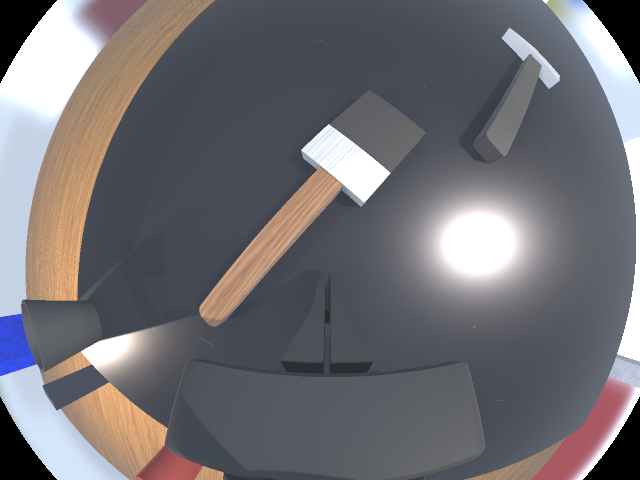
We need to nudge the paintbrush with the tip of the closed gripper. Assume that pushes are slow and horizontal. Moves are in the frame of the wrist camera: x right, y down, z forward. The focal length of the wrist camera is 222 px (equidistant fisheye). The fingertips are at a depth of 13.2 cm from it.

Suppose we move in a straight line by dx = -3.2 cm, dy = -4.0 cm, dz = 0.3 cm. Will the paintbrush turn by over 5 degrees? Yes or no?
Yes

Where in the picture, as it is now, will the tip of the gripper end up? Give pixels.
(276, 212)

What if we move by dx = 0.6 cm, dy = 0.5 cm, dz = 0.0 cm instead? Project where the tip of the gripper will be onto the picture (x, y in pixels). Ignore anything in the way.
(338, 286)

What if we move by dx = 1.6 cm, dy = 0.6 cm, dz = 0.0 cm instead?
(353, 287)

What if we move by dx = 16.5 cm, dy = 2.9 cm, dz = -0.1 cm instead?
(518, 300)

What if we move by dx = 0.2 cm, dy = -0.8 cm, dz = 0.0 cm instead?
(331, 264)

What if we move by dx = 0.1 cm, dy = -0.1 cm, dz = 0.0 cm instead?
(329, 275)
